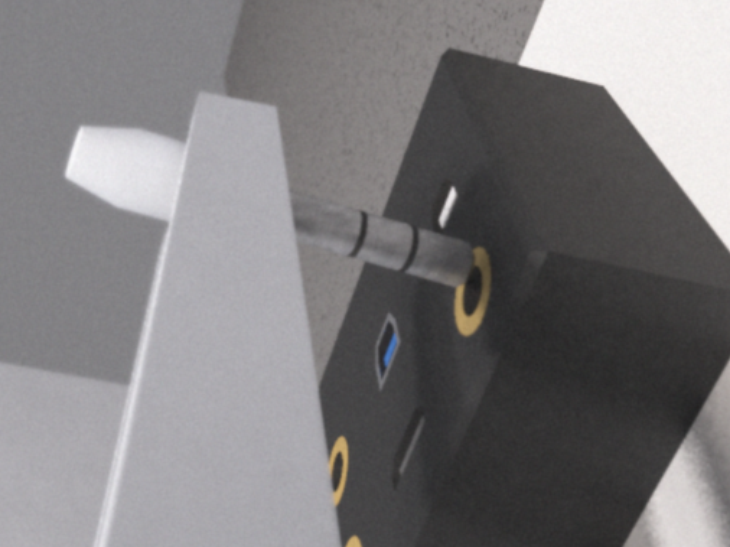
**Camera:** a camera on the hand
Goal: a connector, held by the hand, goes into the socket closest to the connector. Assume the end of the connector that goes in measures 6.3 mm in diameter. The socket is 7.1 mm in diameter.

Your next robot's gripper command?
Tilt the connector's tail end 4 degrees toward the bottom of the picture and 5 degrees away from the viewer, pivoting on its tip. Move the connector 0.0032 m toward the bottom of the picture. Then slide it straight in.
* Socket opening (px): (472, 291)
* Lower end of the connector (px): (467, 266)
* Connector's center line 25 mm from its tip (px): (299, 217)
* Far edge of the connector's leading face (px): (460, 264)
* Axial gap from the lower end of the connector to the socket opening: 0.0015 m
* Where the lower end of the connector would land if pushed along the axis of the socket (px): (477, 268)
